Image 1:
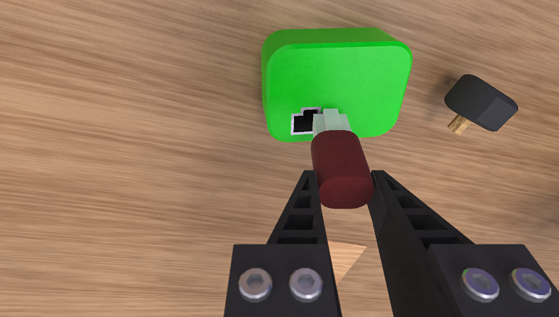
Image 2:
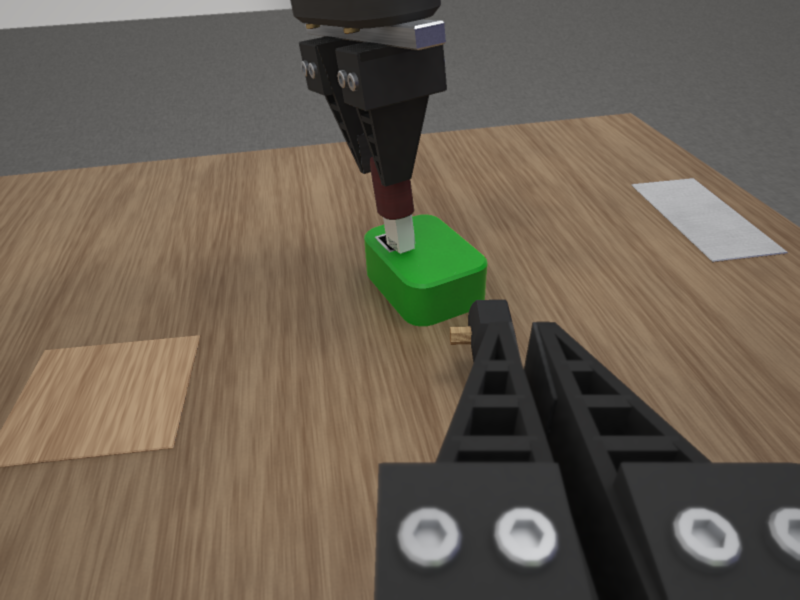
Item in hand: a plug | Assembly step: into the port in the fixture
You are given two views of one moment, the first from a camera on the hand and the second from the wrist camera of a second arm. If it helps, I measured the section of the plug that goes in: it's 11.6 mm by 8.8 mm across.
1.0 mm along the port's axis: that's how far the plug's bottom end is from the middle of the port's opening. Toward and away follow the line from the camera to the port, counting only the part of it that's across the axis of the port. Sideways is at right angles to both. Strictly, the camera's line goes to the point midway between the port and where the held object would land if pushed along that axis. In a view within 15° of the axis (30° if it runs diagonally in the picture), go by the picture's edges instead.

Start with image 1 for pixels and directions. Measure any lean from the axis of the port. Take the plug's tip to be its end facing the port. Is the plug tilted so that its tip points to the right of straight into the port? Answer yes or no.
yes
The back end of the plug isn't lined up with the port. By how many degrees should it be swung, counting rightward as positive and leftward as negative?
+8°
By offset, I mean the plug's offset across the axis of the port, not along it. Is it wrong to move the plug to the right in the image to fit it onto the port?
Yes
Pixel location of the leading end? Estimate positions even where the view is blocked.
(328, 121)
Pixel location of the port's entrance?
(309, 123)
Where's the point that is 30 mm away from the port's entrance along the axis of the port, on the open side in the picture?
(332, 174)
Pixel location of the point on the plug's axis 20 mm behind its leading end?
(336, 155)
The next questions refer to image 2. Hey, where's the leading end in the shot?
(400, 246)
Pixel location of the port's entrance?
(391, 241)
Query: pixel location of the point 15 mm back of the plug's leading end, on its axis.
(395, 212)
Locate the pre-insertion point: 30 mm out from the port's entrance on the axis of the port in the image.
(388, 174)
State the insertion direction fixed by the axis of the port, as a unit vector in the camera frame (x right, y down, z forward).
[0.03, 0.80, 0.60]
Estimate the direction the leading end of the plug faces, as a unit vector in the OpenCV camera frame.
[0.13, 0.85, 0.51]
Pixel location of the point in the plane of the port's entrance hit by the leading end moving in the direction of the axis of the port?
(400, 248)
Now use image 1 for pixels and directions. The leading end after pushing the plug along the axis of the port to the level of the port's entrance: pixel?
(328, 120)
